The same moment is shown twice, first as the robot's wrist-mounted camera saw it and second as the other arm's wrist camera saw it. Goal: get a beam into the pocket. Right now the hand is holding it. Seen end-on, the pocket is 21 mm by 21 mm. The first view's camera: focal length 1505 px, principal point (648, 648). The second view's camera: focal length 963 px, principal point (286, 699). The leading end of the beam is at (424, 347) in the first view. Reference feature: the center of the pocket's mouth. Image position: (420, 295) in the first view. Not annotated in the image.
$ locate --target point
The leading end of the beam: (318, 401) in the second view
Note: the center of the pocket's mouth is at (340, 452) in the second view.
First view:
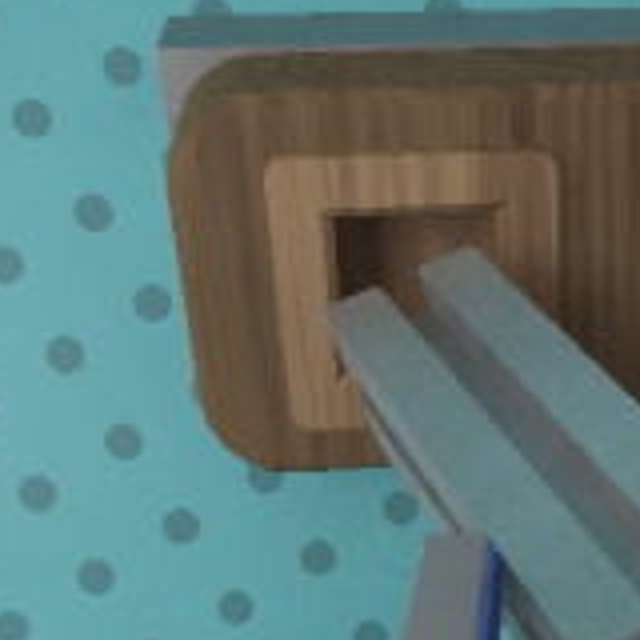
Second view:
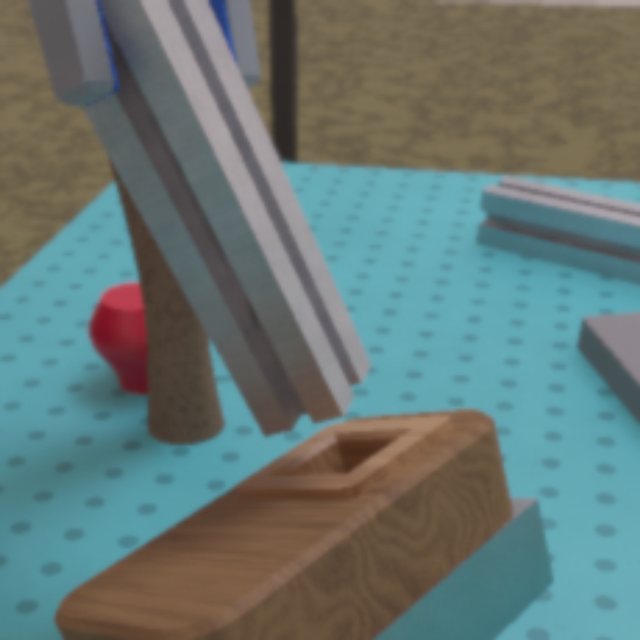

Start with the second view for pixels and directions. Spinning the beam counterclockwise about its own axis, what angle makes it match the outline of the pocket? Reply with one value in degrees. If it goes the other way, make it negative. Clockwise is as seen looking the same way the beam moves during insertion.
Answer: -17
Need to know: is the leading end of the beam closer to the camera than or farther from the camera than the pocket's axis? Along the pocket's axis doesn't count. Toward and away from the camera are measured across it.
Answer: farther
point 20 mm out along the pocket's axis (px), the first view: (431, 353)
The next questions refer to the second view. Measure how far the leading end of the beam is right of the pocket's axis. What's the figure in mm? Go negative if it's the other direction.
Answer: -1.5
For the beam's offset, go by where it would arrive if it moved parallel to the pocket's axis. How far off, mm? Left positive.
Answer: 1.5 mm
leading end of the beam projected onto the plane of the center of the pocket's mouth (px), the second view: (333, 451)
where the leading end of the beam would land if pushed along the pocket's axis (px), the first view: (418, 314)
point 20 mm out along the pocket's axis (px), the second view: (313, 362)
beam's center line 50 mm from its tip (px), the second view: (203, 172)
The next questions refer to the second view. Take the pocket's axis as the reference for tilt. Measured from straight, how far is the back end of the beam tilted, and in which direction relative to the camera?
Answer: 9°, toward the camera
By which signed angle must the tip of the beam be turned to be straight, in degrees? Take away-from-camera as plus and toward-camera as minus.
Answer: -9°
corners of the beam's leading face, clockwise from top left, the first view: (321, 309), (470, 244), (518, 382), (380, 445)
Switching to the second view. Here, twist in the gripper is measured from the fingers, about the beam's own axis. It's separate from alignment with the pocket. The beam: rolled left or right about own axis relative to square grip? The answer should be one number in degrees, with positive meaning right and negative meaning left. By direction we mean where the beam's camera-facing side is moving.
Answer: 17
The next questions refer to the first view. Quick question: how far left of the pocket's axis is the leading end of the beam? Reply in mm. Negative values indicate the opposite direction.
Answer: 0.8
